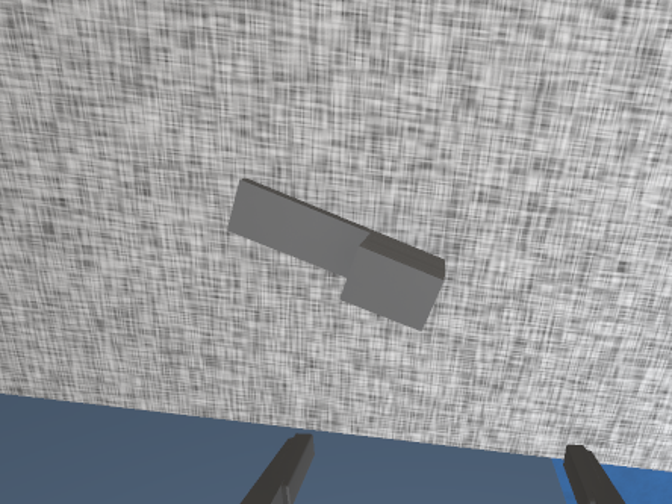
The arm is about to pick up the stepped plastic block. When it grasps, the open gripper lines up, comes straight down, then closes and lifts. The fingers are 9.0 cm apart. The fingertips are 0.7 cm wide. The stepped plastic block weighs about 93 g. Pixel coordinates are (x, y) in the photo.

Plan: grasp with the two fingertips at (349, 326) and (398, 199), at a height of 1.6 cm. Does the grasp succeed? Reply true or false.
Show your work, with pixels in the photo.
Way in: clear.
The fingers overlap it by 2.8 cm from their tips.
Width at the pads: 3.3 cm
Once gripped, the pads press on it head-on.
Weight: about 93 g
Center of mass: (370, 265), 0.2 cm horizontally from the middle of where it's gripped
The pads can hold that.
Answer: true
